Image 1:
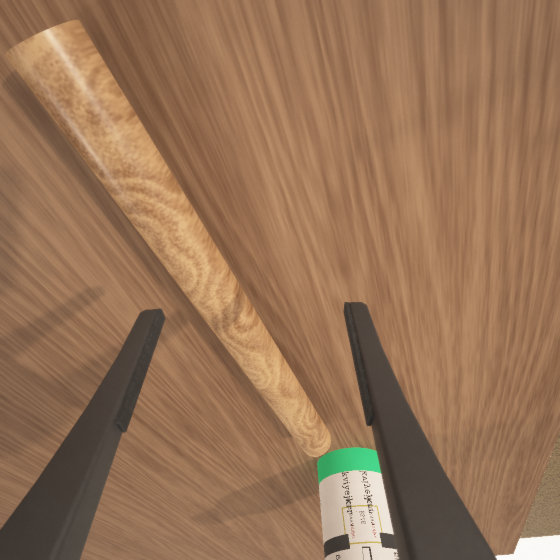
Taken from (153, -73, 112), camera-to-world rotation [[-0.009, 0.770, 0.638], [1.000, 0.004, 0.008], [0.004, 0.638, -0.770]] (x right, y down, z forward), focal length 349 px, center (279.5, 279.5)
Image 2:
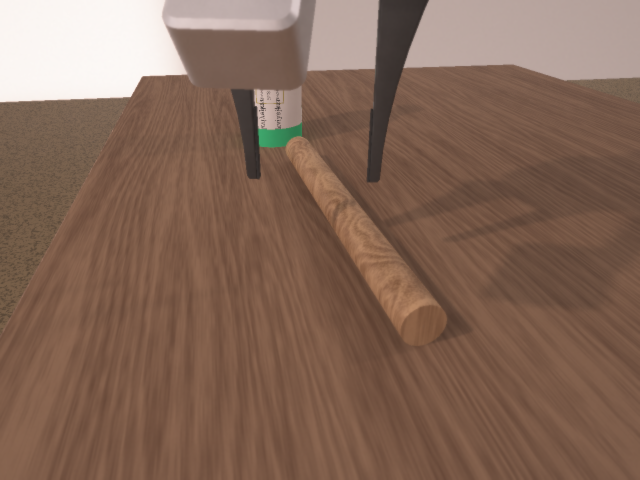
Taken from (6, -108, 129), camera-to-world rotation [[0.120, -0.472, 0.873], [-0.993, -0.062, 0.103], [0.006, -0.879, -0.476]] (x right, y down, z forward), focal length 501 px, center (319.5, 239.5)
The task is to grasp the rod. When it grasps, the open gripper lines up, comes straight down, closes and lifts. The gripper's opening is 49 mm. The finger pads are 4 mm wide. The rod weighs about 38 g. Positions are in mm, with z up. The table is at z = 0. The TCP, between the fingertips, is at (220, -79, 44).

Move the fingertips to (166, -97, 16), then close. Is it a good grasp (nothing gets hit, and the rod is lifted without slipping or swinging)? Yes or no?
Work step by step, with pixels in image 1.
Open fingertips: (73, 68) and (280, 57)
Their height above the table: 16 mm
Way in: a finger hits the rod at (49, 78).
Answer: No
